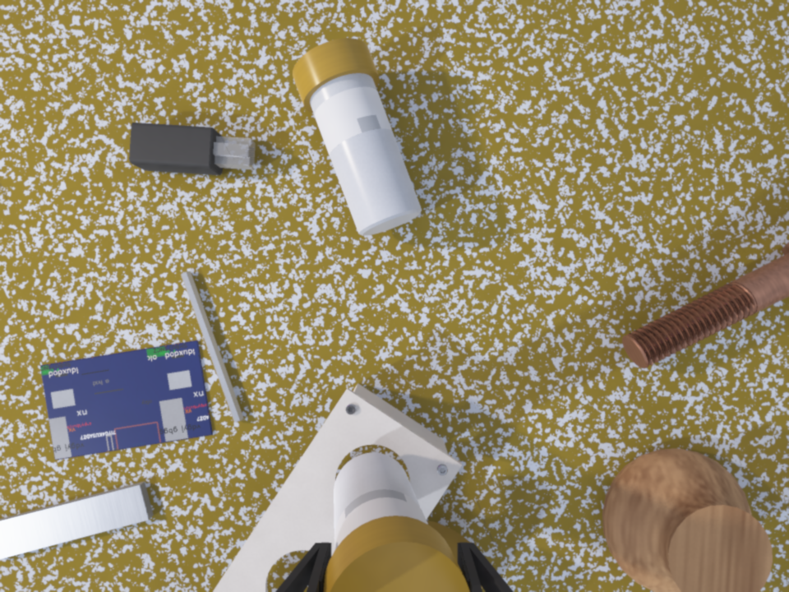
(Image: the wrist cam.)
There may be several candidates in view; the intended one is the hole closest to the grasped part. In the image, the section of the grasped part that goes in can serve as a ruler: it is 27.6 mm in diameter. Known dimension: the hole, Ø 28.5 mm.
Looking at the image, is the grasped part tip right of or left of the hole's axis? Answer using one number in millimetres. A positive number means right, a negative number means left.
0
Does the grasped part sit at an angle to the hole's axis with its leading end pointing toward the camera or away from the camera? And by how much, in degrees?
away, 1.2°
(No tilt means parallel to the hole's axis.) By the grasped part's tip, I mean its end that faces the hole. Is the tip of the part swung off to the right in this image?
No.
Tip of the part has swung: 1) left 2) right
1
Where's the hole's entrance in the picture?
(372, 481)
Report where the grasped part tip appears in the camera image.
(371, 489)
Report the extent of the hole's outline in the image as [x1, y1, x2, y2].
[335, 444, 409, 519]
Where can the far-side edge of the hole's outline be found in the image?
(368, 518)
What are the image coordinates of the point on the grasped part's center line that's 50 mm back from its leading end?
(387, 565)
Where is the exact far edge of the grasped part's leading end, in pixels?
(367, 523)
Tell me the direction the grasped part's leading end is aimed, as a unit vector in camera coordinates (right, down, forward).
[-0.13, 0.00, 0.99]
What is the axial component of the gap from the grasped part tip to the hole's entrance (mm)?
7 mm
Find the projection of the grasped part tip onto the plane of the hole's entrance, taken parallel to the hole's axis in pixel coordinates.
(372, 482)
